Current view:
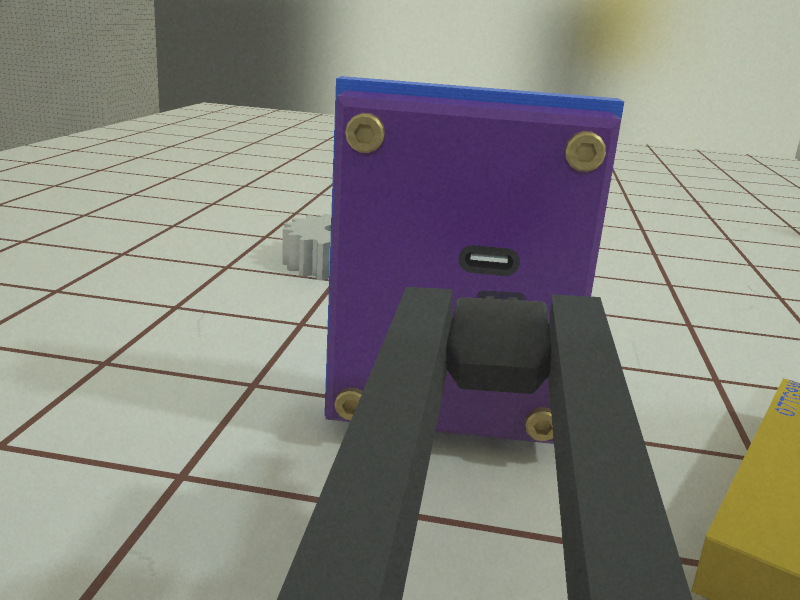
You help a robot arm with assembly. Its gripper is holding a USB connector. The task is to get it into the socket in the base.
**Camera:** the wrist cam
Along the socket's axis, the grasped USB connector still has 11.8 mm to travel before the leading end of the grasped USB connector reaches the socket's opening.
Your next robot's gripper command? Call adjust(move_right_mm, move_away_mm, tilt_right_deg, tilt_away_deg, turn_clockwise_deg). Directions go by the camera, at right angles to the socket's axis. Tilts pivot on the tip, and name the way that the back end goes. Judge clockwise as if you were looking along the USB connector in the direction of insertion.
adjust(-1.6, -2.8, 3, 1, 4)

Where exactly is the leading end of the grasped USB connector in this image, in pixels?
(501, 298)

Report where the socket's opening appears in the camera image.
(489, 260)

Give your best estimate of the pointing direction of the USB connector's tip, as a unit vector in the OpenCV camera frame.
[0.14, -0.34, 0.93]

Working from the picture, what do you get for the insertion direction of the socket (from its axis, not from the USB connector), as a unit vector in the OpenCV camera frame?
[0.09, -0.35, 0.93]

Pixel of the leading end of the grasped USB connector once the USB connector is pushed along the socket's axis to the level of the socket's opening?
(499, 274)

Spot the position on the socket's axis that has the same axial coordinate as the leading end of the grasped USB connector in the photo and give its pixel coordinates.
(490, 282)
